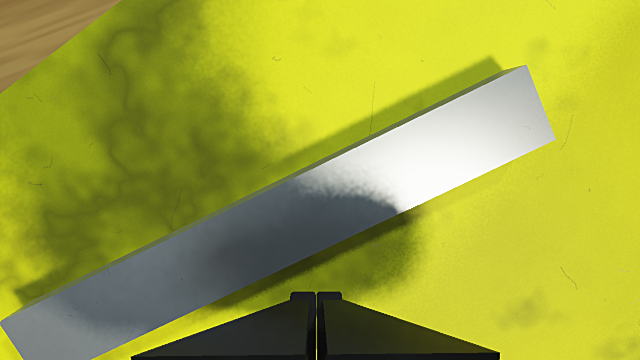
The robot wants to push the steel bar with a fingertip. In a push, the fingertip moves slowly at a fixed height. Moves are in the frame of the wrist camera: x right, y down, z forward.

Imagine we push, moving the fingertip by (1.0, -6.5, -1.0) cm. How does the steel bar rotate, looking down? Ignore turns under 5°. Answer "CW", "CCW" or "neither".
CCW

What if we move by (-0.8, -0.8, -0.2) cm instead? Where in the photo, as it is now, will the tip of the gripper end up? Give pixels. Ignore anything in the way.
(291, 291)

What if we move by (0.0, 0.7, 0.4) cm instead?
(316, 331)
